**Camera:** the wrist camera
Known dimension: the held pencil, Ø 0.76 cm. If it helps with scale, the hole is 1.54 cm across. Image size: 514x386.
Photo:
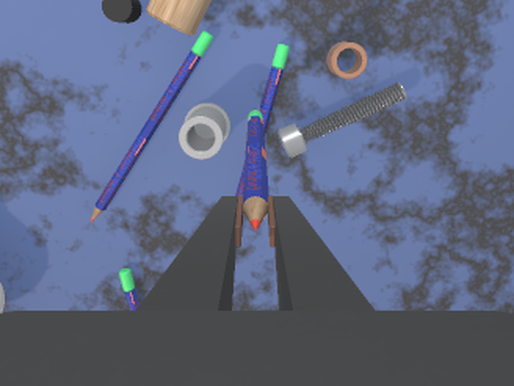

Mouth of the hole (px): (200,138)
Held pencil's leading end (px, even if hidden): (255,116)
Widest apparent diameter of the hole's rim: 28 px
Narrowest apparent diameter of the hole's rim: 27 px
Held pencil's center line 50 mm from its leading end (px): (255,137)
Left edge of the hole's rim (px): (186,138)
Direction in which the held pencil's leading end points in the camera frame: [0.00, -0.21, 0.98]
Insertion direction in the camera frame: [0.00, -0.21, 0.98]
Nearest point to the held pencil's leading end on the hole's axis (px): (200,138)
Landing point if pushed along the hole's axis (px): (255,116)

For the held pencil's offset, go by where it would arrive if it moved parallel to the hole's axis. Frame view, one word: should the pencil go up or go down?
down

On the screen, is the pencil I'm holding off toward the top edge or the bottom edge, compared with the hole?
top
